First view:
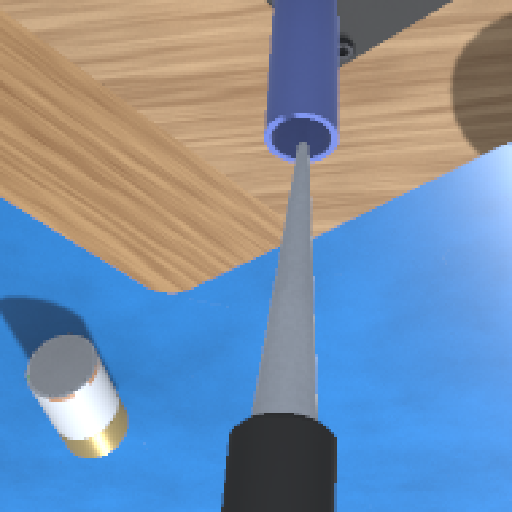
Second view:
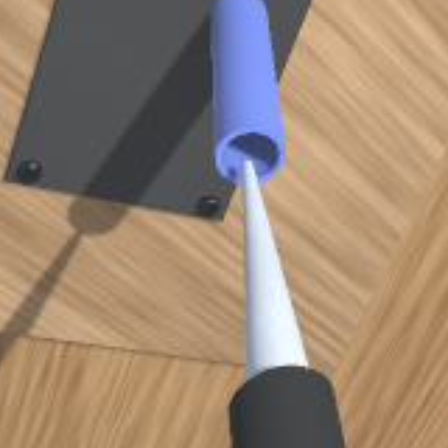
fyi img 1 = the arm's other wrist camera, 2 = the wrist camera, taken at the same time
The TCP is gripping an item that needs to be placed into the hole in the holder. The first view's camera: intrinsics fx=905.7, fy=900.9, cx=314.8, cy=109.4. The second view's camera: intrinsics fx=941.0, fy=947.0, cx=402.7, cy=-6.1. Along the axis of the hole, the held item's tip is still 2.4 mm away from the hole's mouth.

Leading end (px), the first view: [303, 145]
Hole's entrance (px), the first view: [301, 138]
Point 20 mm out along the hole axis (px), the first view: [298, 225]
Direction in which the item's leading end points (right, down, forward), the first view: [0.04, -0.73, 0.69]
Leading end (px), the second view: [247, 164]
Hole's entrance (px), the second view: [250, 156]
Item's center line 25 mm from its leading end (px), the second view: [260, 257]
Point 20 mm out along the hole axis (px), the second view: [256, 226]
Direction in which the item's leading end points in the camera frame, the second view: [-0.23, -0.47, 0.85]
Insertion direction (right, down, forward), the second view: [-0.19, -0.46, 0.87]
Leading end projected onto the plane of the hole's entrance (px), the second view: [246, 156]
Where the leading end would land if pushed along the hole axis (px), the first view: [303, 136]
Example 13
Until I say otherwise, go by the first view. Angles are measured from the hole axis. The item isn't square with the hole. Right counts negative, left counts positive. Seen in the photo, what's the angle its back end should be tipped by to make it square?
-1.7°
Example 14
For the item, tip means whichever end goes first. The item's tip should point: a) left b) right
a
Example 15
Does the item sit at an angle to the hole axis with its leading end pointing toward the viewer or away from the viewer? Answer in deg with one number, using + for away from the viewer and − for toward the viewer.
-1.8
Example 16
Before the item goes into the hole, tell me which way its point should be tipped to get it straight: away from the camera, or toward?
Away
